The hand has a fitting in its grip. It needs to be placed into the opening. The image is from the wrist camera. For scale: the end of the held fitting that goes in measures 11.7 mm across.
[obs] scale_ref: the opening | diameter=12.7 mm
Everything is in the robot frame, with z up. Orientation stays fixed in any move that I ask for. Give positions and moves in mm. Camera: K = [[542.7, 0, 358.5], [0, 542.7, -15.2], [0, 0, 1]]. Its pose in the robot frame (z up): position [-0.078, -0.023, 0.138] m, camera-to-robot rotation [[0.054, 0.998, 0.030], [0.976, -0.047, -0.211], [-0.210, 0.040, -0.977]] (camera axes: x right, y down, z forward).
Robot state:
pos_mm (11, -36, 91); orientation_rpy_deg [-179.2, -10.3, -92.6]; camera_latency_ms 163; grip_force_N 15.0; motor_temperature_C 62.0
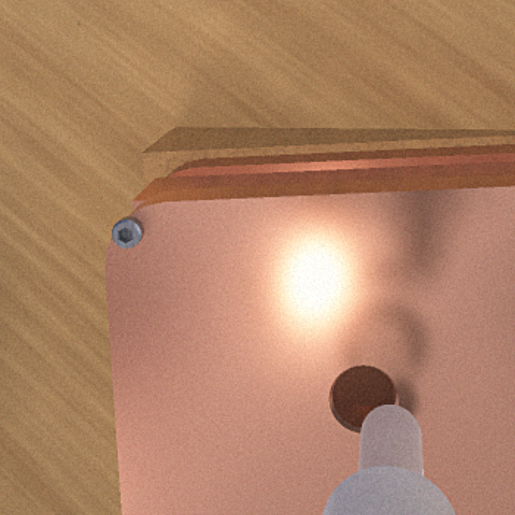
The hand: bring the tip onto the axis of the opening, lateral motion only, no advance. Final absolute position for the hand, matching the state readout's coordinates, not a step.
(7, -41, 92)

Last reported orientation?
[-179.2, -10.3, -92.6]

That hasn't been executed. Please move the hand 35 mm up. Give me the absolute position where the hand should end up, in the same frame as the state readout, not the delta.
(11, -36, 126)
